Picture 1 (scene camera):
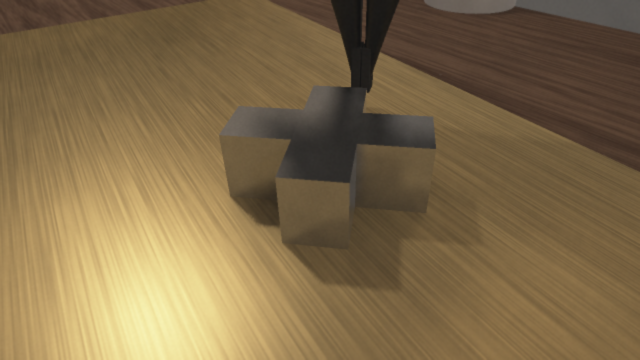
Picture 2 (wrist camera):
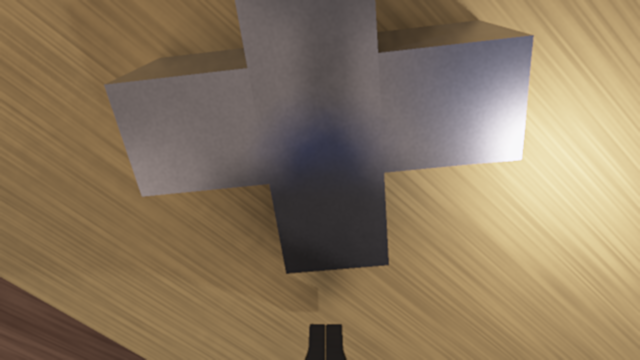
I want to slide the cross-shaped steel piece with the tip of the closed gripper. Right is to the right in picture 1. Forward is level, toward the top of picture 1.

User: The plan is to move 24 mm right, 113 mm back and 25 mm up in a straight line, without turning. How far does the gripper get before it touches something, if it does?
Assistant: About 69 mm
